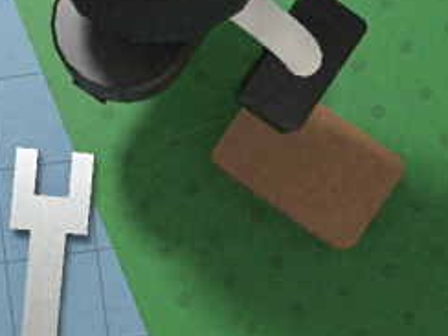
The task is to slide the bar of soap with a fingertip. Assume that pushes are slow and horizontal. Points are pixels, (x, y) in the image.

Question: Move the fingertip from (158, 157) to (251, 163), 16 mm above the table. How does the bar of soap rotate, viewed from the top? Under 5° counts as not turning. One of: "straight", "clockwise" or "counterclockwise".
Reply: straight
